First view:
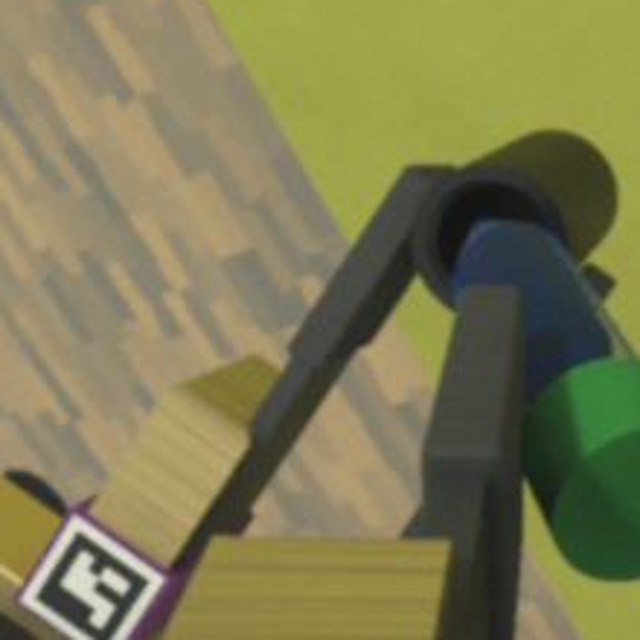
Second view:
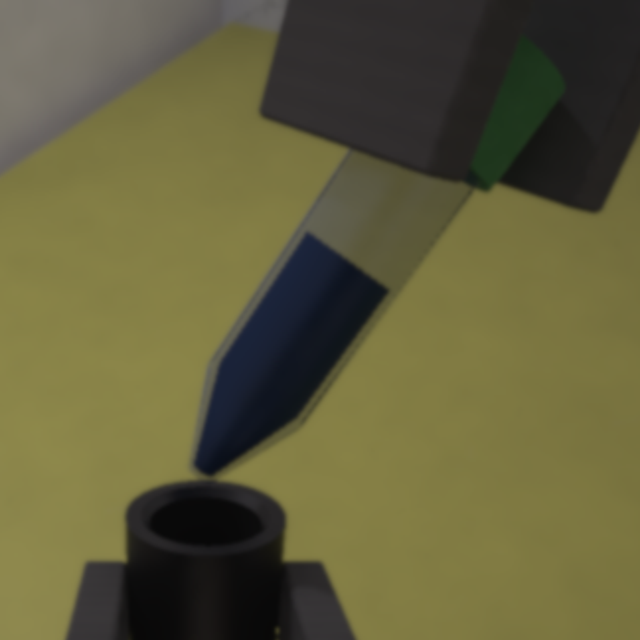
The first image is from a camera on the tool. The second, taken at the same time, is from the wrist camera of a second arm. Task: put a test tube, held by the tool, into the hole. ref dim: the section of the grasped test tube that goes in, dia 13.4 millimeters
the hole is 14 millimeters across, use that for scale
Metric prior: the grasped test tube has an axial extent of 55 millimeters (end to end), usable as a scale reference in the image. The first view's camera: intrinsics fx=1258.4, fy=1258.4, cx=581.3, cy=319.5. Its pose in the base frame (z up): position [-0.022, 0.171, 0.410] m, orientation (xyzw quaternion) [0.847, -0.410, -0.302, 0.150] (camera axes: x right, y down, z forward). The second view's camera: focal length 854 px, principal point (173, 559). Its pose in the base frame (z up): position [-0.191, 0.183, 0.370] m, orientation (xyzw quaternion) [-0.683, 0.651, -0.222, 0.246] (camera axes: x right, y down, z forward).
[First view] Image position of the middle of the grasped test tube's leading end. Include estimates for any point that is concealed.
(484, 231)

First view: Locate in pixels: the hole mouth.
(488, 245)

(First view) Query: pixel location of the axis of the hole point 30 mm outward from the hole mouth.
(409, 304)

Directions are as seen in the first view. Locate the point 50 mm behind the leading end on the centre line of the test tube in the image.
(625, 475)

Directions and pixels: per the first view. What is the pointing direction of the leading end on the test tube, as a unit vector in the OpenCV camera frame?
[-0.31, -0.48, 0.82]

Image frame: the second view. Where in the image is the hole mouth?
(205, 514)

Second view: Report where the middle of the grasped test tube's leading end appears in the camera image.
(199, 475)

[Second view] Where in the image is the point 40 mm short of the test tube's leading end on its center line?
(405, 179)

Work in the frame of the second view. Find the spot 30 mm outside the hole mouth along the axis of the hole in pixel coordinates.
(211, 264)

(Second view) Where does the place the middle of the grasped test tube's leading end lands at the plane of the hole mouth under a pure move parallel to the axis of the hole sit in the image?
(198, 505)

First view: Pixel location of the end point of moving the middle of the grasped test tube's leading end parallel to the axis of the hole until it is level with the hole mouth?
(494, 225)

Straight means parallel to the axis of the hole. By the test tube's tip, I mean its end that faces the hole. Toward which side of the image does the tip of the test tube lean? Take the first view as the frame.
Left

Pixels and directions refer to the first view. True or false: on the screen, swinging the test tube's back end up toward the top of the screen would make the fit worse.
False

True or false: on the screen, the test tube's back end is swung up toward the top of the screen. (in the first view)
False

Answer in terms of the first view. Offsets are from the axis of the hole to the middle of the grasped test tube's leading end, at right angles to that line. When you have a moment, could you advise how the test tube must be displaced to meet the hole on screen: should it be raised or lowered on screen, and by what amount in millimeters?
Lowered, 2 mm

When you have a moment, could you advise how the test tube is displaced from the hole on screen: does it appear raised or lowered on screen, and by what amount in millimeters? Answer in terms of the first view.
Raised, 2 mm

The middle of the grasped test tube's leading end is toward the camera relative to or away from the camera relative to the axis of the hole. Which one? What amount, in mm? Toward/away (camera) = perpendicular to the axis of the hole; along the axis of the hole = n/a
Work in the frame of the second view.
away, 2 mm

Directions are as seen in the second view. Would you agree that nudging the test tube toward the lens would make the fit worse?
No
